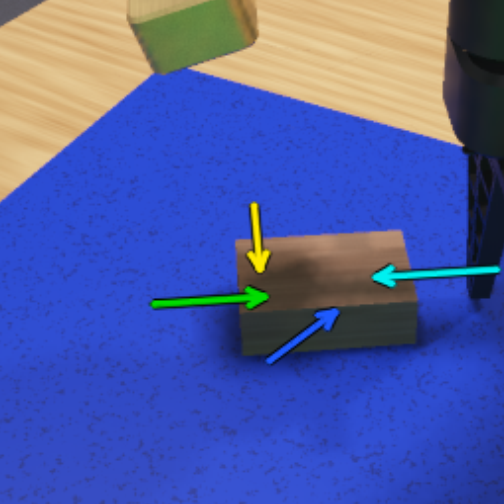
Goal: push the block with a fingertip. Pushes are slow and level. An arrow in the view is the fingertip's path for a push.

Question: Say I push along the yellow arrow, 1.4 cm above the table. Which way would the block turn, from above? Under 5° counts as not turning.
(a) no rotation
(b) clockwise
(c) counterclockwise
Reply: c
